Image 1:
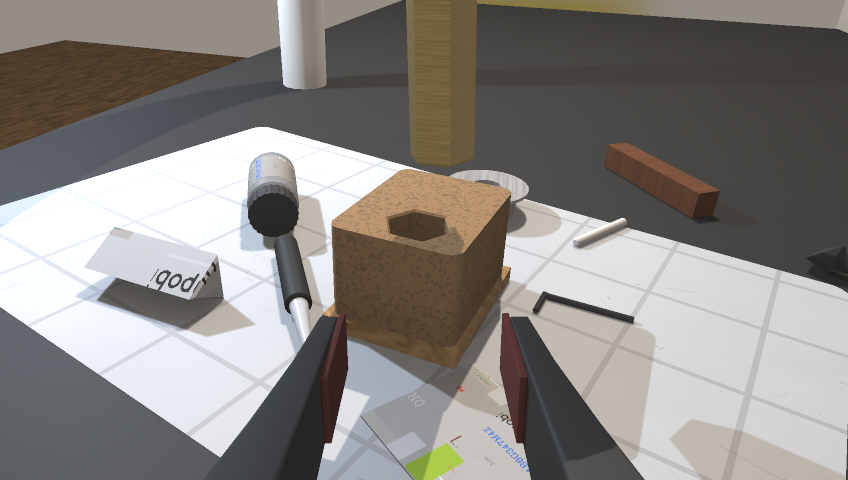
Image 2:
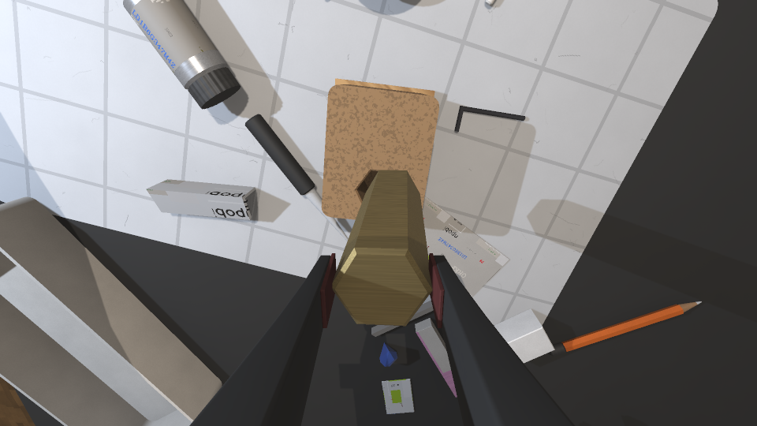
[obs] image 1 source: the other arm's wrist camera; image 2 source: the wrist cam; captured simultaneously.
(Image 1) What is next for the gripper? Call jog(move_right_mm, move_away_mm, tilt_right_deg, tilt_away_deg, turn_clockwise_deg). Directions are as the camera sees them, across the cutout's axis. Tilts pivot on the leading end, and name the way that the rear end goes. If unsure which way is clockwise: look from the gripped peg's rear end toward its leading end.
jog(-8.1, -6.7, 3, -1, 7)
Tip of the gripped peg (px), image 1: (441, 158)
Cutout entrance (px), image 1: (418, 224)
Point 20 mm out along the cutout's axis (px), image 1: (420, 179)
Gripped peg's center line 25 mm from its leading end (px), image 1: (441, 95)
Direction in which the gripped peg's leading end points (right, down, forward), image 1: [0.02, 0.89, 0.45]
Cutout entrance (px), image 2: (380, 192)
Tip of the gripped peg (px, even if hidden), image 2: (392, 192)
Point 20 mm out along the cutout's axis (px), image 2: (380, 204)
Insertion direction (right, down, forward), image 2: [0.00, -0.35, 0.94]
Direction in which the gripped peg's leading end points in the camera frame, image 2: [0.06, -0.34, 0.94]
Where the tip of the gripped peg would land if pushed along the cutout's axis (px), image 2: (391, 178)
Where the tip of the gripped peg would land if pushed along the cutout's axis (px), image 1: (438, 218)
